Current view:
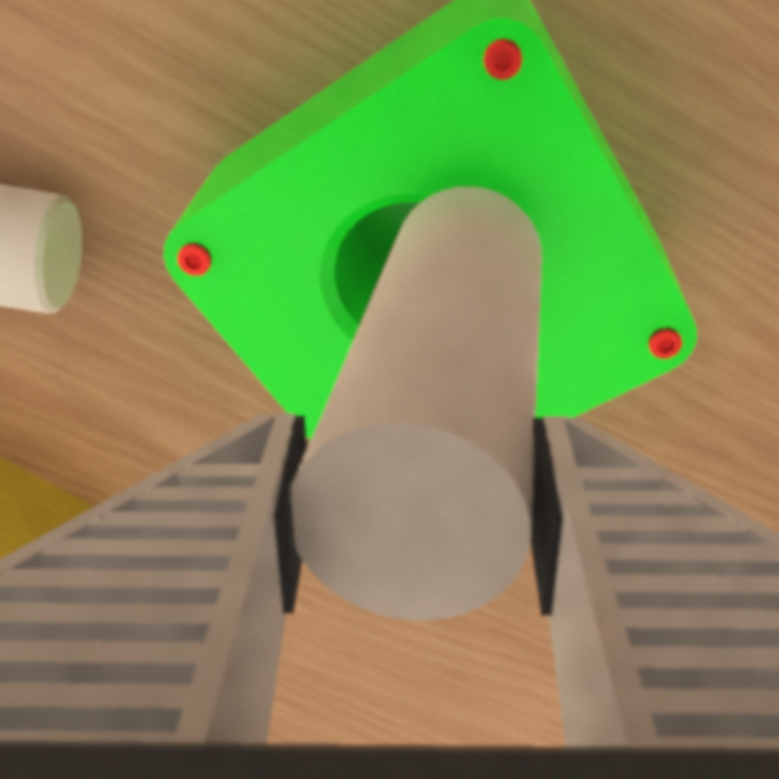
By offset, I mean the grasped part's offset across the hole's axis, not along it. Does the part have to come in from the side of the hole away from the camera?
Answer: No
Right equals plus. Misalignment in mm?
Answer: 8.5 mm
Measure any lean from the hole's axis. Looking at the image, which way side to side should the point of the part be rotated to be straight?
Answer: Left
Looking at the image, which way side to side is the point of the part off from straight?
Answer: Right
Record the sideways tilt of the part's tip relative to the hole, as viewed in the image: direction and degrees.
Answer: Right, 5°
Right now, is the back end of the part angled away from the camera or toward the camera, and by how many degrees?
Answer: Toward the camera, 3 degrees
